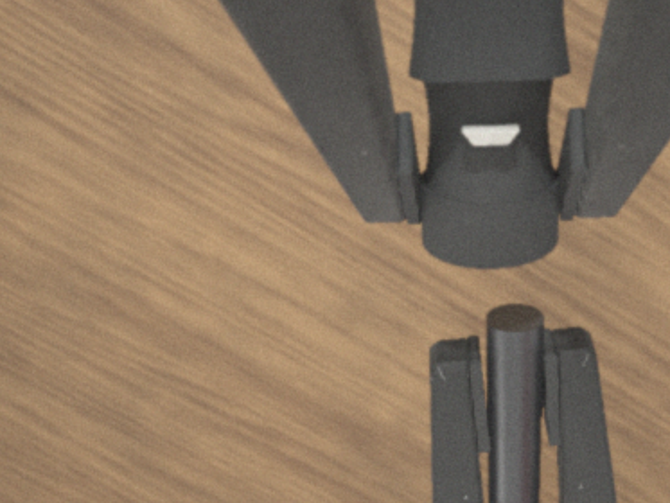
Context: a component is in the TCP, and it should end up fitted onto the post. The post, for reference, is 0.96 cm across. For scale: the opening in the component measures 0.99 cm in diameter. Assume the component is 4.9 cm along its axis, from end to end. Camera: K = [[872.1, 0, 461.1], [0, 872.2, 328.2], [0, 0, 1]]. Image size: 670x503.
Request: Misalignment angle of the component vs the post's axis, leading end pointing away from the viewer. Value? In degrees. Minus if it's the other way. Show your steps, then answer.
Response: Leading end at (489, 240)
30 mm back along its center line: (487, 41)
If it were straight, that would be at (487, 41)
The difference has a component of 0.0 px away from the viewer
At about 1.6 px/mm, that's 0.0 / 1.6 = 0.0 mm
Its tail end leans asin(0.0 / 30) = 0° that way
Answer: 0
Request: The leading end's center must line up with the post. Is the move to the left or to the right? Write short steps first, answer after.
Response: Leading end at (489, 240), post at (514, 317)
Gap along the axis ≈ 13.9 mm
Pushed straight on, it lands at (490, 317)
Its miss has a component of 24.1 px to the left
Scale that way ≈ 6.12 px/mm
Offset = 24.1 / 6.12 = 3.9 mm
Answer: Right
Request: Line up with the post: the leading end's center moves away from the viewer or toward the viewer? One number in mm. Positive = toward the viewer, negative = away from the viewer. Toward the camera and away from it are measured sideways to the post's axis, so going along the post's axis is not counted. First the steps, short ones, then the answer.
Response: Leading end at (489, 240), post at (514, 317)
Gap along the axis ≈ 13.9 mm
Pushed straight on, it lands at (490, 317)
Its miss has a component of 0.1 px away from the viewer
Scale that way ≈ 3.02 px/mm
Offset = 0.1 / 3.02 = 0.0 mm
Answer: 0.0
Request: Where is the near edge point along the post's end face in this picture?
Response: (515, 332)
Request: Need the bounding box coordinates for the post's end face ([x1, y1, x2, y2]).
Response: [485, 303, 544, 332]
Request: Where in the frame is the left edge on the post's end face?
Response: (485, 317)
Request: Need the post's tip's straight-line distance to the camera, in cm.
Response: 14.3 cm
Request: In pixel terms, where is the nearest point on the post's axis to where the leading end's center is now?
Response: (515, 239)
